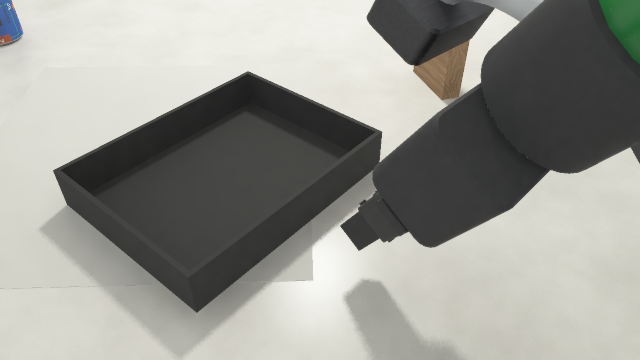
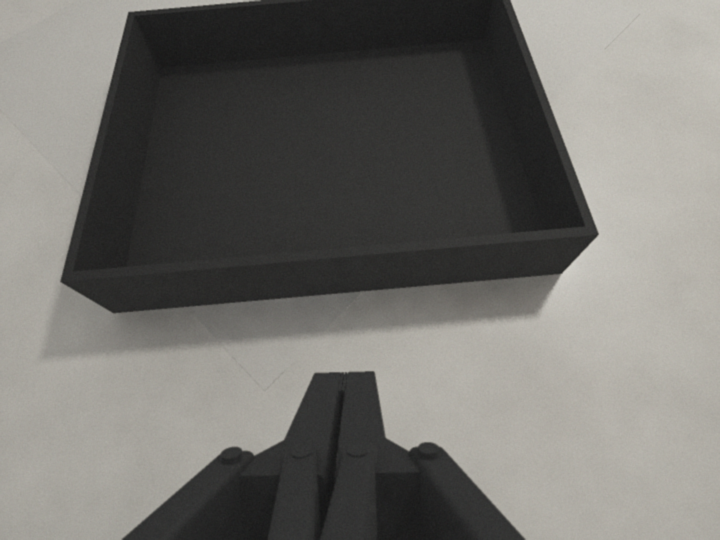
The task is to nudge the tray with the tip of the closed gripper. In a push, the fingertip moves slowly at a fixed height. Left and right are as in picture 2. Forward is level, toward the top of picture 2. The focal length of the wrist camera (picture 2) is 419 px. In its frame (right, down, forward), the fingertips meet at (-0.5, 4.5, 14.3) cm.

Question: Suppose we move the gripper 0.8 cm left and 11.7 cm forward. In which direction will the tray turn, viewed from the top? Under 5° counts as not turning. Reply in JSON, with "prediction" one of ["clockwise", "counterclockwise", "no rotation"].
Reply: {"prediction": "no rotation"}

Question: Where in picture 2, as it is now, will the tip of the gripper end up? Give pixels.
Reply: (332, 139)
